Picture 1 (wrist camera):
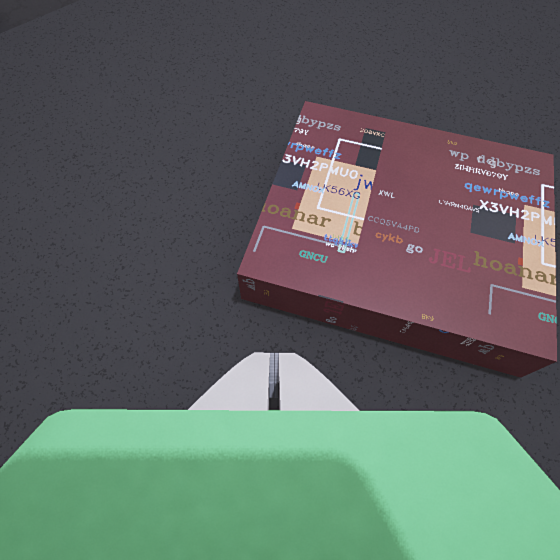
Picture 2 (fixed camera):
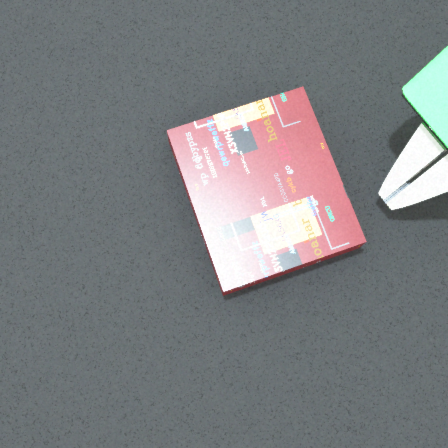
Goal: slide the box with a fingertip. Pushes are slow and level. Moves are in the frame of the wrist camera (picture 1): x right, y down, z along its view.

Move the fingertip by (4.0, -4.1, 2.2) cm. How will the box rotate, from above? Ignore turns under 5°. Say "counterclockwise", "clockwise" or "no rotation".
no rotation

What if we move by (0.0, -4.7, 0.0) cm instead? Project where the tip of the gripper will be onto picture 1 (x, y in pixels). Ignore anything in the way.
(274, 235)

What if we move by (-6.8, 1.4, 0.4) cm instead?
(99, 394)
